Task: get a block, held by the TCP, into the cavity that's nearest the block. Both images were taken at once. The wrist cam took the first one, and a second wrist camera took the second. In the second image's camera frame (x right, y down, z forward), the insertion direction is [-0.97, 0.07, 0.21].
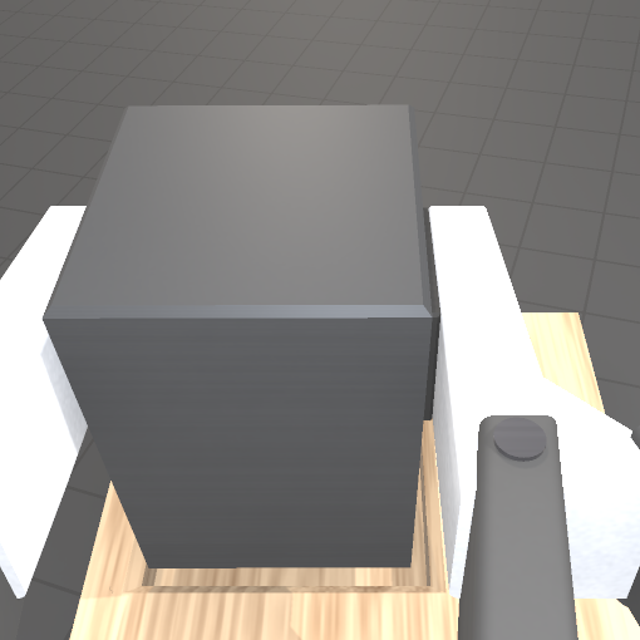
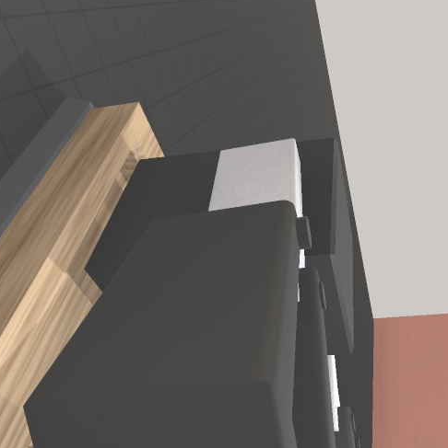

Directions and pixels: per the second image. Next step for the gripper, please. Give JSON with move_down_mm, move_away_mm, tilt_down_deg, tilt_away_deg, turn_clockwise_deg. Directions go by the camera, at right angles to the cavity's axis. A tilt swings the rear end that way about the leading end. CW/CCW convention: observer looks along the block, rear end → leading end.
{"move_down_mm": -0.1, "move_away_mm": 1.2, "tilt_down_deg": 0, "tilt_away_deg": 0, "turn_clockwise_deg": 0}
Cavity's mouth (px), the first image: (294, 455)
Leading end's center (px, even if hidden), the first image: (288, 459)
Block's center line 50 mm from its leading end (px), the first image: (259, 227)
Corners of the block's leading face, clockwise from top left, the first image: (194, 373), (396, 372), (404, 564), (157, 565)
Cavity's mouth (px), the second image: (145, 257)
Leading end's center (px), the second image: (143, 258)
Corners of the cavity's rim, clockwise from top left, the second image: (137, 148), (190, 250), (153, 367), (74, 270)
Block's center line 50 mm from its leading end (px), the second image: (324, 247)
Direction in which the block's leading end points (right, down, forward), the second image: [-0.97, 0.07, 0.21]
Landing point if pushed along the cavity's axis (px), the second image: (143, 258)
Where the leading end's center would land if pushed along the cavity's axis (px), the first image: (288, 460)
